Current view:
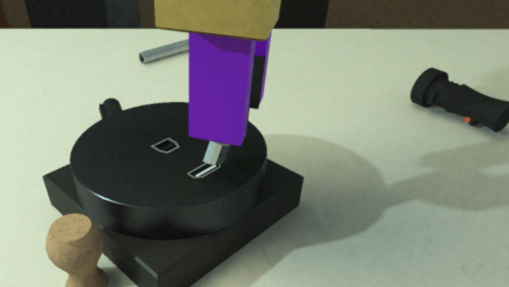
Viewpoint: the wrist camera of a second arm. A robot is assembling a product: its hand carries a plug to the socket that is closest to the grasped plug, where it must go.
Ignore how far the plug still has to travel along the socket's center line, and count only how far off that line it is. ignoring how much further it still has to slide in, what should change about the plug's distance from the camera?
make it farther
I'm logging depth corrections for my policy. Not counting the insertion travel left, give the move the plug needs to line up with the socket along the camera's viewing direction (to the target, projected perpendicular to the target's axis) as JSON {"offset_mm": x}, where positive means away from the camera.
{"offset_mm": 3.7}
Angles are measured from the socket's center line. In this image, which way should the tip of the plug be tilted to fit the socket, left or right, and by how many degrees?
Right, 19 degrees
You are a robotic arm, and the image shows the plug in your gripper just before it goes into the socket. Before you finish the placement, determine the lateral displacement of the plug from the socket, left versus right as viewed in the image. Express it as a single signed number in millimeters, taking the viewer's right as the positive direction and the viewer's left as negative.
+3.5 mm
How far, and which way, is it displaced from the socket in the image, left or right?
3.5 mm right
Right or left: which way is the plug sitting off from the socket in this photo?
right
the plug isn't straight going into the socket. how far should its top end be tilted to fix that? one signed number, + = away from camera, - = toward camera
-20°
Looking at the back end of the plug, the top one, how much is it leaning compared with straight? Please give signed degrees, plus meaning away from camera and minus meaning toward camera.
+20°
